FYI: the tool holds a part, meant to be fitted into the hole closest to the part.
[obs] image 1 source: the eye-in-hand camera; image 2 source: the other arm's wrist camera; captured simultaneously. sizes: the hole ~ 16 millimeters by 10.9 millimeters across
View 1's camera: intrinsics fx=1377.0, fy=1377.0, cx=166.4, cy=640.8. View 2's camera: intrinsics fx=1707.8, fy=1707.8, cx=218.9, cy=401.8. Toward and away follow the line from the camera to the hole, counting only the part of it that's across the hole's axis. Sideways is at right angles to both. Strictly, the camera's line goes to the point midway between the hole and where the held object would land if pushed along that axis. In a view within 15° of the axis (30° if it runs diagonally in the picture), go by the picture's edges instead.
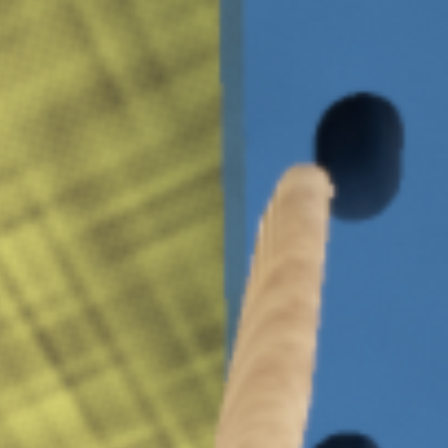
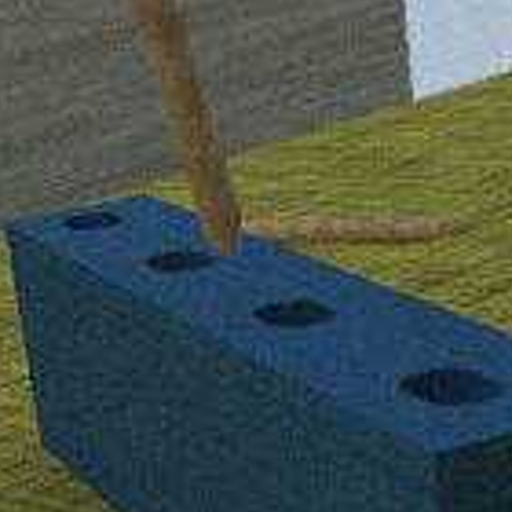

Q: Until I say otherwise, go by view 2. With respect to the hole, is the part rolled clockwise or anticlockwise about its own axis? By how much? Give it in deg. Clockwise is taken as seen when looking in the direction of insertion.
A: 25 degrees clockwise
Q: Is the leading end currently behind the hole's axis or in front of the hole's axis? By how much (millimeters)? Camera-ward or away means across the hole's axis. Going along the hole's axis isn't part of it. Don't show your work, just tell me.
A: 3 mm in front
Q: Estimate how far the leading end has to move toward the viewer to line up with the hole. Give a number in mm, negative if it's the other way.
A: -3
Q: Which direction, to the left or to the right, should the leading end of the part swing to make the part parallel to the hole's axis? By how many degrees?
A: 9 degrees left
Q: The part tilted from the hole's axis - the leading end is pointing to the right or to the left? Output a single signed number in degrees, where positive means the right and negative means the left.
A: 9
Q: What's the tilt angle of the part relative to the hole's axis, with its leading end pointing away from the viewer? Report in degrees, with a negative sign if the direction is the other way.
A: 1
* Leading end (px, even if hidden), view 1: (296, 197)
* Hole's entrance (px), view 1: (358, 159)
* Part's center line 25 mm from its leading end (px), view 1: (283, 284)
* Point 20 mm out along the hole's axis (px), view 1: (383, 225)
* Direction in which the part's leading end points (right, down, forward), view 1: [0.13, -0.61, 0.78]
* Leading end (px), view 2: (230, 247)
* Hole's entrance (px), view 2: (294, 313)
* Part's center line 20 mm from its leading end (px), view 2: (191, 118)
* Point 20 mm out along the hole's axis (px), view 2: (279, 184)
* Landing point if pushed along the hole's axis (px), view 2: (239, 325)
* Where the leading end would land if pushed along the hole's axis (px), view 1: (286, 159)
